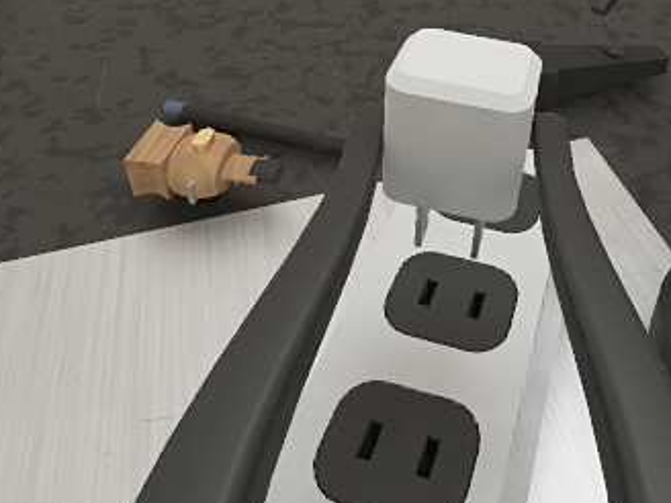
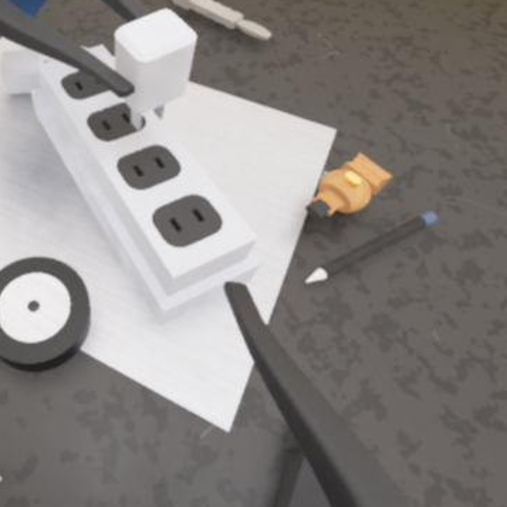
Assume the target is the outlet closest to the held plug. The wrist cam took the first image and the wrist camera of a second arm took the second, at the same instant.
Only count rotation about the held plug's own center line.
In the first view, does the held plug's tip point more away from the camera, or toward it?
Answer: Away

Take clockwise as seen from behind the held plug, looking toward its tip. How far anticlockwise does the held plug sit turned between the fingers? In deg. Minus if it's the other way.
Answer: -10

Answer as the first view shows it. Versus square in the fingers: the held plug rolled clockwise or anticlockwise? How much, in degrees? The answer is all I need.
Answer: 10° clockwise

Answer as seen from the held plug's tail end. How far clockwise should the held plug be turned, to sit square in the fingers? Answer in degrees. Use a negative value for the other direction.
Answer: -10
